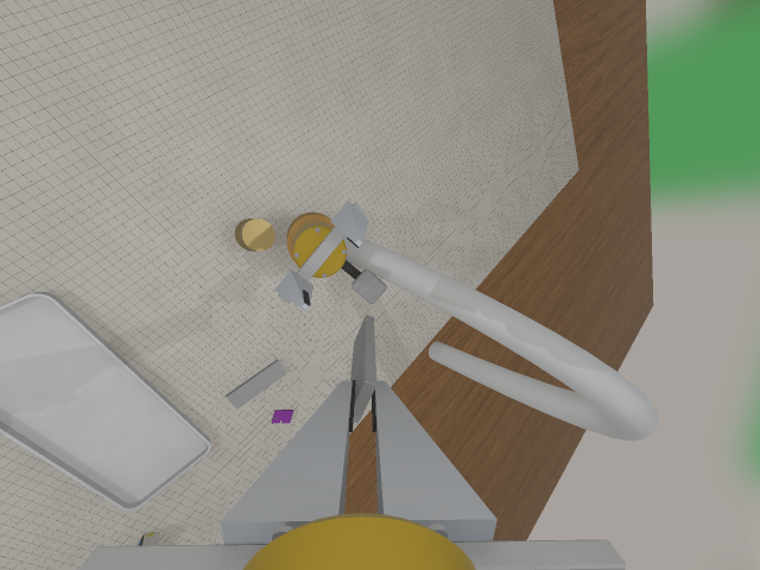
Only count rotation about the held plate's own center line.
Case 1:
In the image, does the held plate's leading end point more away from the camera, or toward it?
away

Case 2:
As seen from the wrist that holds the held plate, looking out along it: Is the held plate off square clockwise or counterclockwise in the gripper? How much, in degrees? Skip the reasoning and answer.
clockwise, 21°
